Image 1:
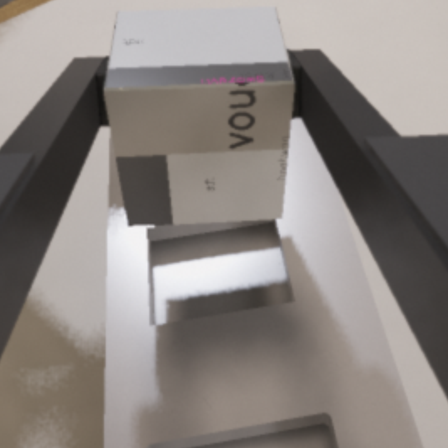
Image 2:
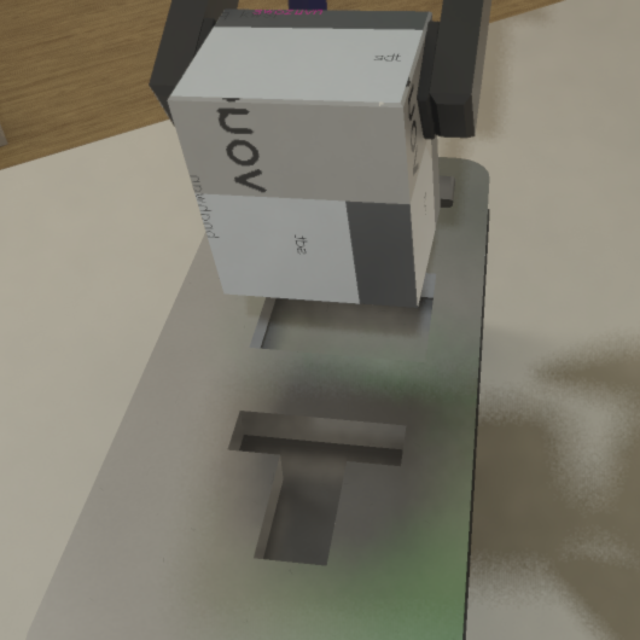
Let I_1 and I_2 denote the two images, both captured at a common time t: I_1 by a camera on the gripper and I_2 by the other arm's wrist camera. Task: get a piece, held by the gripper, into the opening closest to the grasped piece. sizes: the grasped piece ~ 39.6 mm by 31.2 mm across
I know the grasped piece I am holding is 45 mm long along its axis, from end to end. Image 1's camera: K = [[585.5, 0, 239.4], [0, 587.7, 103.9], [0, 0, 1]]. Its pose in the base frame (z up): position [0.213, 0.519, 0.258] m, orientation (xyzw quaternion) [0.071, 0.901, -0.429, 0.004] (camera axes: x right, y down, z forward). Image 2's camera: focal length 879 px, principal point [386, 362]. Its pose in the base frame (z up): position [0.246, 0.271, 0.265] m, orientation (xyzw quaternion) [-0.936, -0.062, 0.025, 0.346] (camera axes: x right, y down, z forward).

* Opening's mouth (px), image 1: [216, 262]
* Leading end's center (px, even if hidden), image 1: [204, 179]
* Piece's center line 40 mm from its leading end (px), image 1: [199, 60]
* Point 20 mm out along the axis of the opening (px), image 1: [209, 223]
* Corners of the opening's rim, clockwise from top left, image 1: [145, 227], [273, 207], [295, 301], [149, 325]
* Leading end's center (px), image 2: [336, 251]
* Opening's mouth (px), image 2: [347, 309]
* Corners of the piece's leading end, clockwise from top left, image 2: [267, 202], [437, 210], [415, 307], [227, 294]
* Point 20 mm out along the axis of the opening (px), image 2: [344, 241]
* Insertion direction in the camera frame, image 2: [-0.01, 0.71, 0.70]
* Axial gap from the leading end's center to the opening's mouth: 25.4 mm
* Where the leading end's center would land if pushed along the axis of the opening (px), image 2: [340, 339]
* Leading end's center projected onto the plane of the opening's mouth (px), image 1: [212, 231]
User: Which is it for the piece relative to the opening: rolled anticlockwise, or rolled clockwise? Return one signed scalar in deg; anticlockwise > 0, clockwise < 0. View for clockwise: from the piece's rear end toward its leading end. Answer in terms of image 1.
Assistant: -4
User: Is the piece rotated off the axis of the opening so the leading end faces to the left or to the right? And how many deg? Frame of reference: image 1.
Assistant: Left, 5°
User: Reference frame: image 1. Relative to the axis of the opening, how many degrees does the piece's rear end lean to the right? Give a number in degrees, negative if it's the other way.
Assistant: 5
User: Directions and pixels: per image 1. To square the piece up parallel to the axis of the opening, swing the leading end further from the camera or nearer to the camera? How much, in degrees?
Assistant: Further, 4°
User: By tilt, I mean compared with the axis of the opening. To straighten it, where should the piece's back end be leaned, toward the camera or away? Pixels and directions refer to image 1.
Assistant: It should be leaned toward the camera.
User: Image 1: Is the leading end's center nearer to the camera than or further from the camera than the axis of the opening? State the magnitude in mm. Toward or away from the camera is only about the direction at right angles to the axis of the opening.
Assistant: Further, 10.9 mm
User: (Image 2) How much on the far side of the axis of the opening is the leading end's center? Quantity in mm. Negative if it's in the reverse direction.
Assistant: -10.7
